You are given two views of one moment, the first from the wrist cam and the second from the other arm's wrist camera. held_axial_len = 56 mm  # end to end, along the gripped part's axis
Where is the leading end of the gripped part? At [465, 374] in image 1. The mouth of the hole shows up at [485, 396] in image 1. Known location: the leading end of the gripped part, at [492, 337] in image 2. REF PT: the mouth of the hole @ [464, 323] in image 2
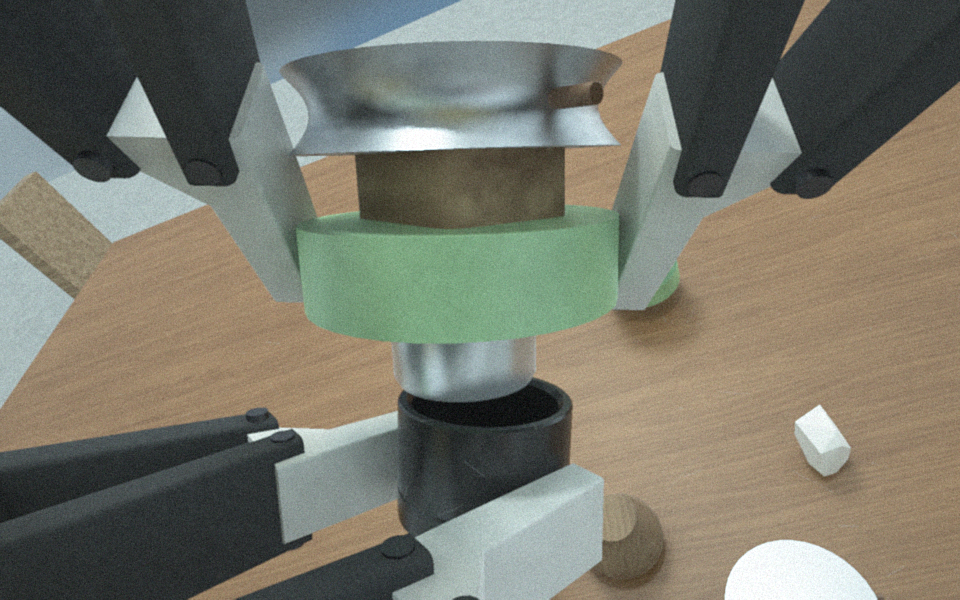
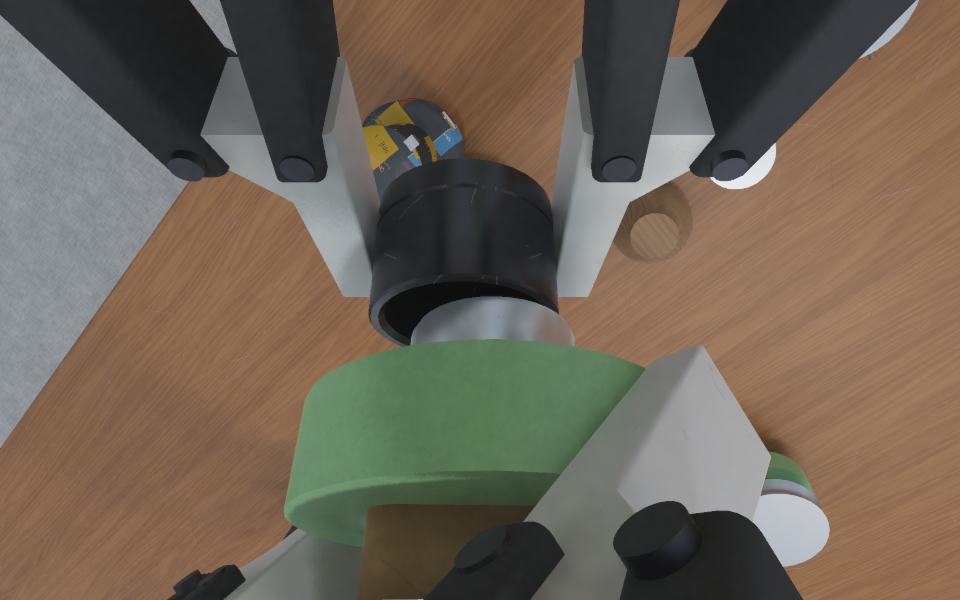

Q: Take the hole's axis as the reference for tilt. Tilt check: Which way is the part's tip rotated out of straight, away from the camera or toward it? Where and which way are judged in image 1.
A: The tip is rotated 3° away from the camera.
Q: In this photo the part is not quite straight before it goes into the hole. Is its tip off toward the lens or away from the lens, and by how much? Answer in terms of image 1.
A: Away from the lens, 3°
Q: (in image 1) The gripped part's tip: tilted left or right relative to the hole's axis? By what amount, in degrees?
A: 3 degrees right
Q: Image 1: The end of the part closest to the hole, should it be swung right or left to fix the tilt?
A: It should be swung left.
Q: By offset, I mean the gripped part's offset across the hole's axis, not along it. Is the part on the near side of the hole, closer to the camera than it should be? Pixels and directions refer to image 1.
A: No
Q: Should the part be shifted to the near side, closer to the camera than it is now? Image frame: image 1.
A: Yes
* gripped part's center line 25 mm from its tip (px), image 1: [460, 249]
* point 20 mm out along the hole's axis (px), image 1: [487, 294]
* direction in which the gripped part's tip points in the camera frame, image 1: [0.03, 0.97, 0.24]
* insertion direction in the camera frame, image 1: [-0.02, 0.98, 0.18]
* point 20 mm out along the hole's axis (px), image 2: [462, 434]
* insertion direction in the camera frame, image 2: [0.00, -0.88, 0.47]
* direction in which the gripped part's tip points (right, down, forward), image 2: [0.01, -0.84, 0.54]
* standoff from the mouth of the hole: 3 mm
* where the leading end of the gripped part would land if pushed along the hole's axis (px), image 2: [492, 320]
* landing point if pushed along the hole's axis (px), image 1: [465, 390]
